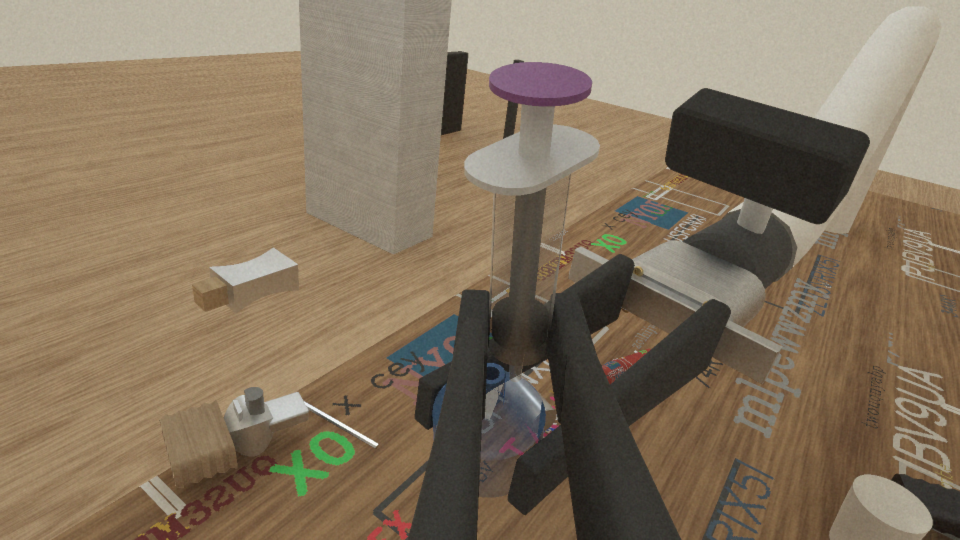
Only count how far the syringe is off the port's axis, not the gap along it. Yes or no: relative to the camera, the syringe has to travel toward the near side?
No

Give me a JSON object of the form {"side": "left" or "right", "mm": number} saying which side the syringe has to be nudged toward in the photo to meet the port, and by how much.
{"side": "left", "mm": 7}
